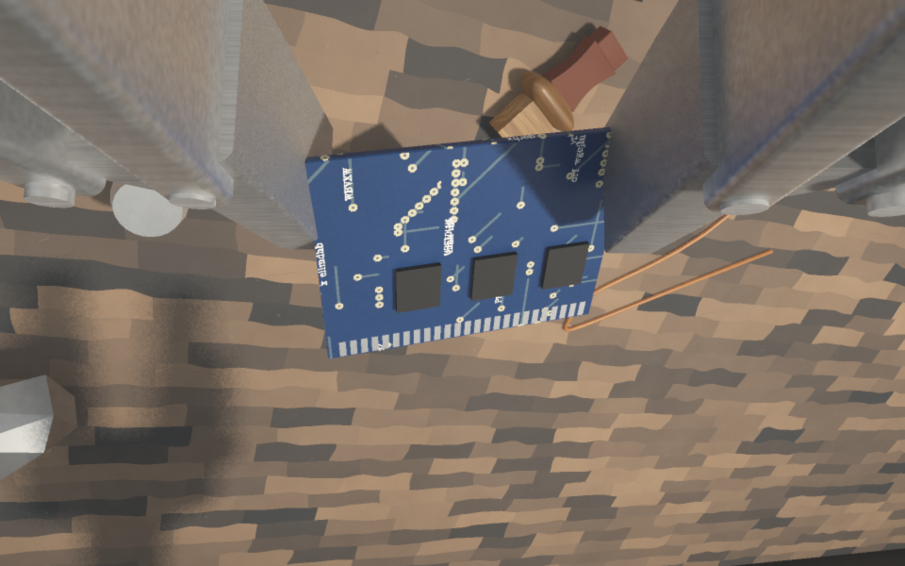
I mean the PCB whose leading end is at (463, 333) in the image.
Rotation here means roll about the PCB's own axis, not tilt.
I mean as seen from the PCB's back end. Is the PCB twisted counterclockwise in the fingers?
Yes
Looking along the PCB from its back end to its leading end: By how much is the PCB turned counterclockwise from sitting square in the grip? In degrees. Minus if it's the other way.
17
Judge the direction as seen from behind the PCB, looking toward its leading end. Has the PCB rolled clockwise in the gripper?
No
